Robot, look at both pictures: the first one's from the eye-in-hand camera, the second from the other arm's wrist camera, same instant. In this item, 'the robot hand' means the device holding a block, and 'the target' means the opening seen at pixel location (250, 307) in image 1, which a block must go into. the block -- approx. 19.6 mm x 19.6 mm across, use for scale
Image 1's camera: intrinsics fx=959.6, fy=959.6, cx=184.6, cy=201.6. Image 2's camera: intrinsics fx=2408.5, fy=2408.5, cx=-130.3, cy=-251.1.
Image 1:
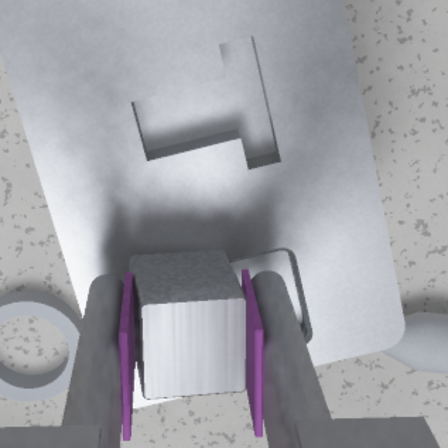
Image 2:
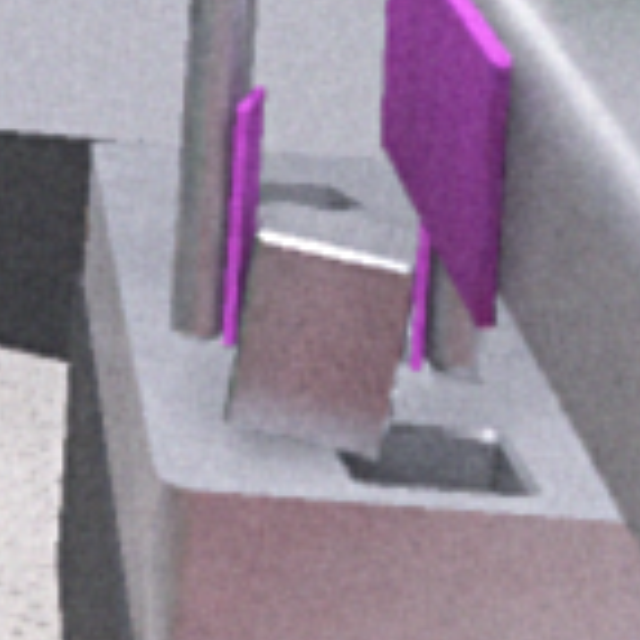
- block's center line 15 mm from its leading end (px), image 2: (329, 302)
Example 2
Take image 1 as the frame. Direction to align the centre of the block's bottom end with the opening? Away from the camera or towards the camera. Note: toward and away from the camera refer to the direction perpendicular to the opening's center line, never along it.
away
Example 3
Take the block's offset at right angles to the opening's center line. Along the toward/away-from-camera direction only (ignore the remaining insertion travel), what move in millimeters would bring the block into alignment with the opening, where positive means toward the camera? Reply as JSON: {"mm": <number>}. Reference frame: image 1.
{"mm": -5.5}
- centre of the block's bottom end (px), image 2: (308, 419)
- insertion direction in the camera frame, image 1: [-0.04, -0.32, 0.95]
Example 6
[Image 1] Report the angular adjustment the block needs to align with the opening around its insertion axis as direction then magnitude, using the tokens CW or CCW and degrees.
CCW 13
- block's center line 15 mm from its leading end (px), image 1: (188, 328)
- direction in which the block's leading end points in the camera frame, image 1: [-0.13, -0.30, 0.94]
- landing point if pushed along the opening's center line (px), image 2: (307, 428)
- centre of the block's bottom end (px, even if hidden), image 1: (178, 296)
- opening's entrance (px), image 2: (429, 456)
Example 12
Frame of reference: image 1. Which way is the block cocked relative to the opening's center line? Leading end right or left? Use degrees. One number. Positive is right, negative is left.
-6
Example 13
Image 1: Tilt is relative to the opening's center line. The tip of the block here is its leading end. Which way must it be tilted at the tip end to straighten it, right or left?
right
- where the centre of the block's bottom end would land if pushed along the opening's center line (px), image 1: (177, 294)
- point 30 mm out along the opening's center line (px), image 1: (267, 380)
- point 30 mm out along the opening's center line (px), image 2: (448, 212)
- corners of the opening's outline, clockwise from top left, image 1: (189, 274), (289, 250), (309, 339), (213, 362)
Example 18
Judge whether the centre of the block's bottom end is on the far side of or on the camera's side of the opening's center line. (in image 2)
far side
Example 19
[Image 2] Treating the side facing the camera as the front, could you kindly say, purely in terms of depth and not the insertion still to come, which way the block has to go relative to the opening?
Toward the front
